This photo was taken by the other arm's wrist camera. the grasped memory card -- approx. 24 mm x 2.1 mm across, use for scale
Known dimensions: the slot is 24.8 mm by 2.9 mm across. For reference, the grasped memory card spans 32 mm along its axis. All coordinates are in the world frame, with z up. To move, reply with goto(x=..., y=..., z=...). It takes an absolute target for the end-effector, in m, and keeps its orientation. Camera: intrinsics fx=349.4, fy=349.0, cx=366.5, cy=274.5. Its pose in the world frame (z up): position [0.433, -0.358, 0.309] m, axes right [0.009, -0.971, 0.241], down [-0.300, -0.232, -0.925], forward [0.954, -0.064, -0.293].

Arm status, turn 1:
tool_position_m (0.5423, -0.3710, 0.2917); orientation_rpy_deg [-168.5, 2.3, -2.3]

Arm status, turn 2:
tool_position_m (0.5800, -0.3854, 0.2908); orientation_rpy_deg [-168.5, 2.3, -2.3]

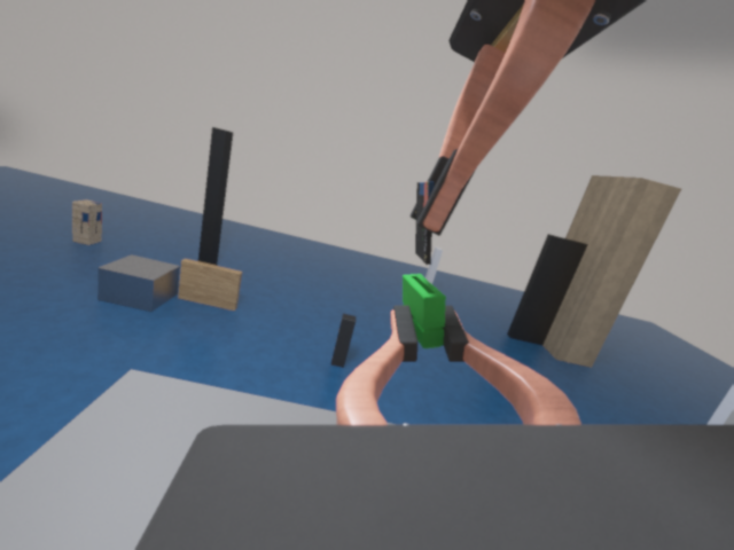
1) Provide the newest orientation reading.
[-168.5, 2.3, -2.3]
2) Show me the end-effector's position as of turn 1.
(0.5423, -0.3710, 0.2917)
